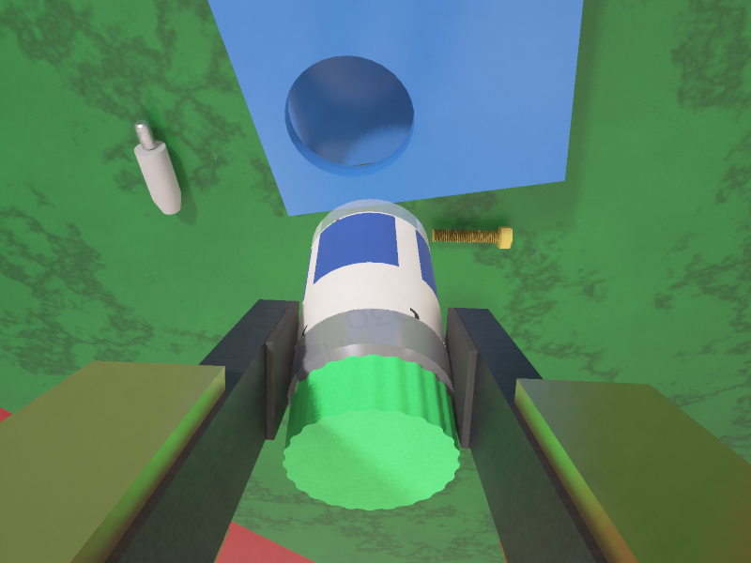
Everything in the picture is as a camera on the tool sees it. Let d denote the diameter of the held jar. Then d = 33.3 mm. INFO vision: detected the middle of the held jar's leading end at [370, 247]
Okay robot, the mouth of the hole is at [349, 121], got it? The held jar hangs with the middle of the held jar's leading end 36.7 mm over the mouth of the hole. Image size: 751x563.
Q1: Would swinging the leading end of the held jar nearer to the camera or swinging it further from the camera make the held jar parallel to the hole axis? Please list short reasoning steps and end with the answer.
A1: Leading end at [370, 247]
50 mm back along its center line: [371, 380]
If it were straight, that would be at [361, 398]
The difference has a component of 16.9 px nearer to the camera
At about 2.58 px/mm, that's 16.9 / 2.58 = 6.6 mm
Its tail end leans asin(6.6 / 50) = 8° that way, so its leading end points further from the camera
Answer: Nearer
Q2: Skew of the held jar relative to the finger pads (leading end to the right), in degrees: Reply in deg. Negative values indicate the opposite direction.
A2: -2
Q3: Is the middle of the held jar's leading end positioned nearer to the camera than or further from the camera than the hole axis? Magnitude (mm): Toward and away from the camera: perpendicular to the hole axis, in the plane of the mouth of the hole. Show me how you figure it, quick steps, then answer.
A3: Leading end at [370, 247], hole at [349, 121]
Gap along the axis ≈ 36.7 mm
Pushed straight in, it lands at [374, 175]
Its miss has a component of 51.0 px further from the camera
Scale that way ≈ 2.72 px/mm
Offset = 51.0 / 2.72 = 18.8 mm
Answer: Further, 18.8 mm
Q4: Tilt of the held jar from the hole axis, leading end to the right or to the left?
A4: Left
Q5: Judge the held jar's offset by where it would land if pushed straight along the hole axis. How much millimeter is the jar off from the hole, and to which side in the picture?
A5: 9.6 mm to the right
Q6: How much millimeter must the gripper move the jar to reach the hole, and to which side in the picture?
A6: 9.6 mm to the left
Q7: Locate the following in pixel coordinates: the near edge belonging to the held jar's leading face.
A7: [375, 202]
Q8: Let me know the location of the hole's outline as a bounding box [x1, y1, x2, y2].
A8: [284, 55, 414, 177]
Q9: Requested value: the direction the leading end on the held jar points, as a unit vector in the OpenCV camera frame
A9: [-0.01, -0.61, 0.79]
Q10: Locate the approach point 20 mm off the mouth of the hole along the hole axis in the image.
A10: [345, 155]
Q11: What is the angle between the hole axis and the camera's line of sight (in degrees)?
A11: 28 deg
